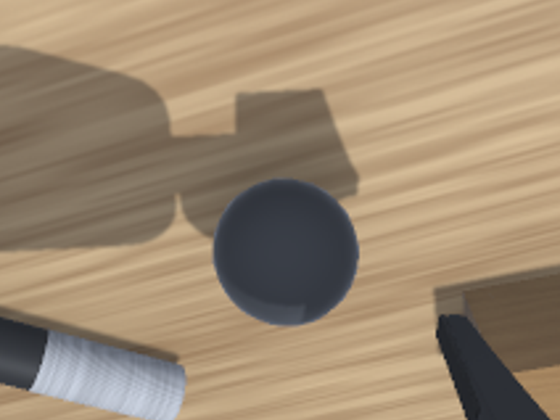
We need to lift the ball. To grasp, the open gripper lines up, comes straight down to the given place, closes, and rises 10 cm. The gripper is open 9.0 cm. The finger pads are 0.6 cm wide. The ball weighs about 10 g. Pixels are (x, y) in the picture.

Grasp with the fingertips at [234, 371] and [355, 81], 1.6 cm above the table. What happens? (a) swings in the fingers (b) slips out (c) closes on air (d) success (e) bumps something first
d
